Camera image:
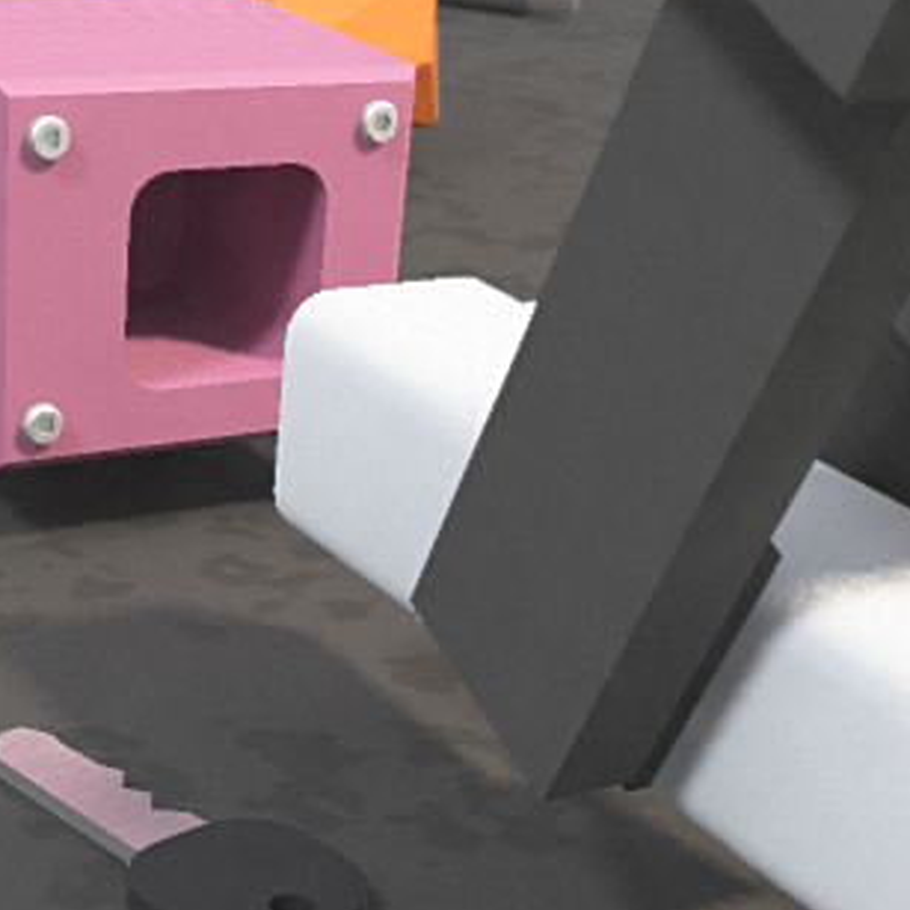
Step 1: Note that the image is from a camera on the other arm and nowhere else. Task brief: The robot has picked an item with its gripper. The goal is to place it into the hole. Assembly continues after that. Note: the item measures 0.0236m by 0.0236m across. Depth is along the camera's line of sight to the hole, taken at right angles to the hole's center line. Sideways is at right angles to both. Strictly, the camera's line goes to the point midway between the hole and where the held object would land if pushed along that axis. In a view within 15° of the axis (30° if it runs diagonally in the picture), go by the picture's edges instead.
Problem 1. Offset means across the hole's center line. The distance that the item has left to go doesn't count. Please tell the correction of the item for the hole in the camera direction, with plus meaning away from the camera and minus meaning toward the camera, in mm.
+3 mm
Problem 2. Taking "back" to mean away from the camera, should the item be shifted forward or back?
back
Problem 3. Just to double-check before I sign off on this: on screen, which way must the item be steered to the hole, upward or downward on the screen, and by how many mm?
Upward, 2 mm
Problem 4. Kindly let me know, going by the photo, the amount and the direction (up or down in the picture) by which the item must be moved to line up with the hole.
Up, 2 mm
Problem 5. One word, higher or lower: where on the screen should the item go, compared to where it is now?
higher
